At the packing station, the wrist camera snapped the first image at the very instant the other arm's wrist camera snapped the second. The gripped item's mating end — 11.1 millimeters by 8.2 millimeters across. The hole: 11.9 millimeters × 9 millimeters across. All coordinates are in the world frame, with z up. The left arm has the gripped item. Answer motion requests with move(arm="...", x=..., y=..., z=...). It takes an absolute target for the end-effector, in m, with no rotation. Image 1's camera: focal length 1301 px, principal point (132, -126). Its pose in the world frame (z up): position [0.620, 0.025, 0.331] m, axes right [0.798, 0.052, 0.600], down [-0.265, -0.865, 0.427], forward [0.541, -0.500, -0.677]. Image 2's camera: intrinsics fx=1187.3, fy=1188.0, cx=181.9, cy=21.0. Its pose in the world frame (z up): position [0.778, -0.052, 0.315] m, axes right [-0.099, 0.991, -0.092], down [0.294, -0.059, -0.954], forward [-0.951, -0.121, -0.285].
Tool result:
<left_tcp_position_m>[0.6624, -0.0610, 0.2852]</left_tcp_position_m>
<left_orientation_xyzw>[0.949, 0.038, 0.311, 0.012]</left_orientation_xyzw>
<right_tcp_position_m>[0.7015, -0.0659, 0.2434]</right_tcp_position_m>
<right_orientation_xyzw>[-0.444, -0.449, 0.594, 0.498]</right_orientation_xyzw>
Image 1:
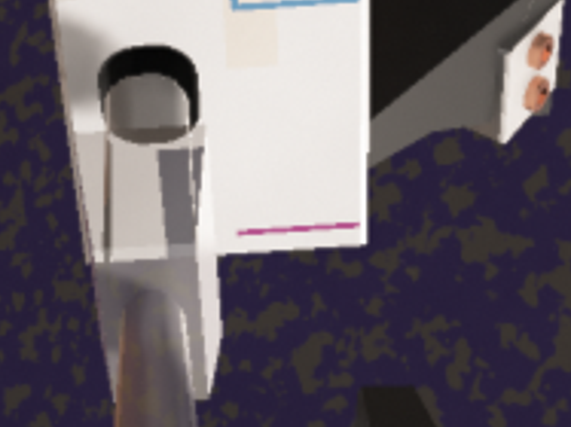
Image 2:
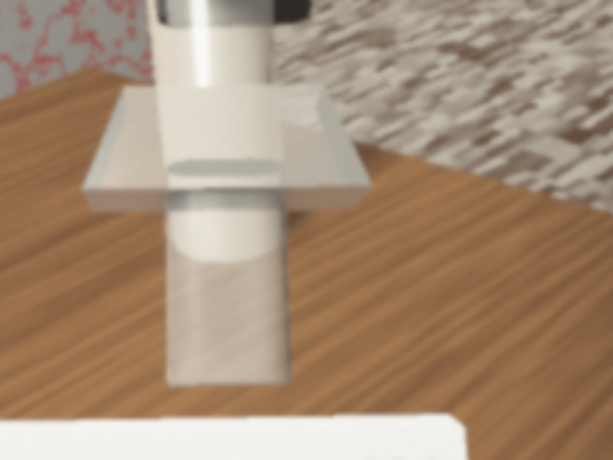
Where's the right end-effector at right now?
[0.7015, -0.0659, 0.2434]
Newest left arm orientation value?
[0.949, 0.038, 0.311, 0.012]
